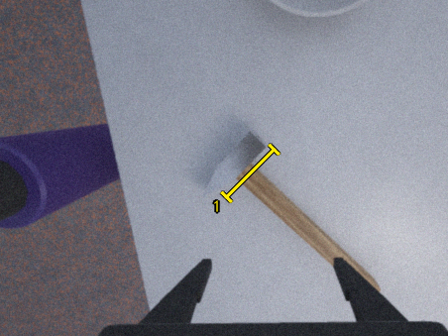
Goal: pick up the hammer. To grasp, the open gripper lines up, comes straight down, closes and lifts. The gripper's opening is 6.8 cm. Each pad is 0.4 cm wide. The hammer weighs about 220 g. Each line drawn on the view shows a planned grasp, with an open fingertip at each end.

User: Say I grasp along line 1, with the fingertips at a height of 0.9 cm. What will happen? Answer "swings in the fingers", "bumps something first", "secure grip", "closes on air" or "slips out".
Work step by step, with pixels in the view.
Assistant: Open fingertips: (226, 197) and (274, 149)
Way in: clear.
The fingers overlap it by 0.6 cm from their tips.
Width at the pads: 1.7 cm
Once gripped, the pads press on it head-on.
Weight: about 220 g
Center of mass: (248, 172), 0.3 cm horizontally from the middle of where it's gripped
The pads can hold that.
Answer: secure grip
